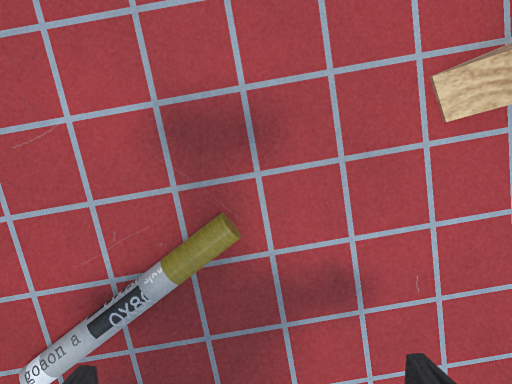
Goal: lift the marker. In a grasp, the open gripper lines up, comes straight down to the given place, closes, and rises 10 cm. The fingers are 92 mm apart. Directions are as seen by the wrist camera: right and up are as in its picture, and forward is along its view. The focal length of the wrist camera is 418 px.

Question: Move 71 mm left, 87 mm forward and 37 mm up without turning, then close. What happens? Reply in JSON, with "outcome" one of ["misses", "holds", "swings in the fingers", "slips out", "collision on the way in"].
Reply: {"outcome": "collision on the way in"}

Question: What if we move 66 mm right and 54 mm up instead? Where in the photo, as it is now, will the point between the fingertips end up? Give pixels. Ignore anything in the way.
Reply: (470, 197)

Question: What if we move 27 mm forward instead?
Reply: (253, 344)
